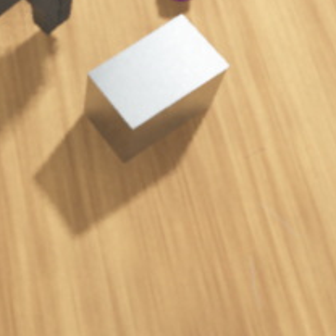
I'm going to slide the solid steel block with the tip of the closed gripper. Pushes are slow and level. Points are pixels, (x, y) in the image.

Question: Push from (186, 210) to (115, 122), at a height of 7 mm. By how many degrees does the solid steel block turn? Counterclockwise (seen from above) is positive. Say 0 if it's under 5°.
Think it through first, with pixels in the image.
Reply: In the image, it goes mostly up.
The center of mass is at (152, 90). Projected to the push's height, it's at (148, 103).
The push's line passes left of the center of mass.
Pushing up, left of the center of mass, turns it clockwise.
Answer: -31
